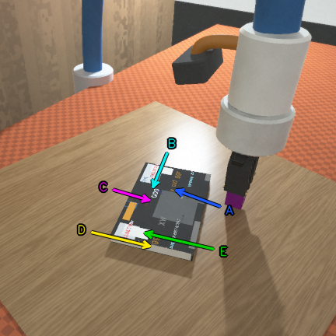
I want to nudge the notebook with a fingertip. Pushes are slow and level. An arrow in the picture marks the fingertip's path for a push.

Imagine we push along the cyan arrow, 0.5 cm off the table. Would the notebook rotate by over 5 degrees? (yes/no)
yes
